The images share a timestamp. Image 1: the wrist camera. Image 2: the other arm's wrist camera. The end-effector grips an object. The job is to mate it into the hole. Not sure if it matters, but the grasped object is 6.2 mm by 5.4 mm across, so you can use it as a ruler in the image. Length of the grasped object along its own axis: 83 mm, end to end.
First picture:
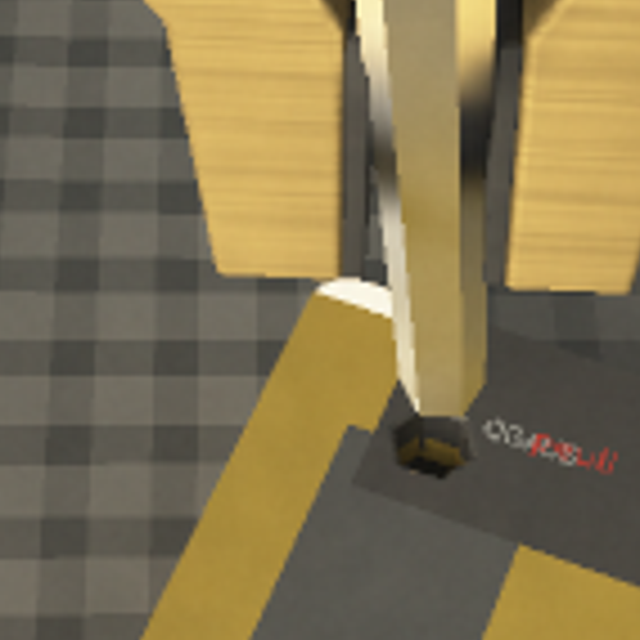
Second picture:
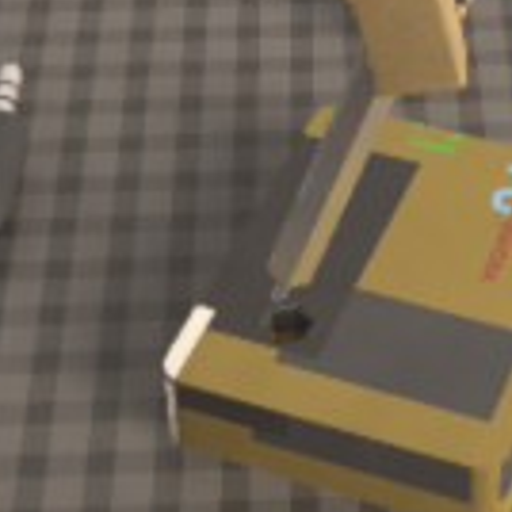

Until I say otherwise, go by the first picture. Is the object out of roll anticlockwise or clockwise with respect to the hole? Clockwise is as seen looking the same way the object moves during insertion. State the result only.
anticlockwise
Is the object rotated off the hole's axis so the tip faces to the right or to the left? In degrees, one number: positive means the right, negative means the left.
+3
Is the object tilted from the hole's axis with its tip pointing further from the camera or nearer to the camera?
further
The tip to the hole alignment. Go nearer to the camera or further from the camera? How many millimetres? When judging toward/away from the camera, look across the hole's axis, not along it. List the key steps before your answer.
The first picture: tip at (442, 382), hole at (432, 440)
The second picture: tip at (289, 270), hole at (286, 323)
Let g be the gap along the axis, d the offset away from the first picture's camera, and s the offset to the right in the first picture
s ≈ 0.0 mm
In the first picture it looks 4.4 mm out along the axis: 0.53 g + 0.85 d = 4.4
In the second picture it looks 0.7 mm across the axis (right is positive): -0.97 d + 0.23 s = 0.7
Solving: g = 9.5 mm, d = -0.7 mm
Final answer: further, 0.7 mm
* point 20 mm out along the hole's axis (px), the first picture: (457, 291)
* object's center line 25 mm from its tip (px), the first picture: (438, 283)
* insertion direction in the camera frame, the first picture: [-0.08, 0.61, 0.79]
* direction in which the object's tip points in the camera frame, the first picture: [0.03, 0.32, 0.95]
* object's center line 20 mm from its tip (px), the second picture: (335, 167)
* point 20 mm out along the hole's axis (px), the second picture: (281, 206)
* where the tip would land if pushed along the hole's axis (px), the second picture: (291, 324)
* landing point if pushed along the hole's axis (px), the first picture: (431, 448)
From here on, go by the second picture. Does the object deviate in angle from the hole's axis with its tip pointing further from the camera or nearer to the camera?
further
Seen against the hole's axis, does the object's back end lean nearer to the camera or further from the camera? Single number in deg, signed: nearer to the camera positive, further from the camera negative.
+8
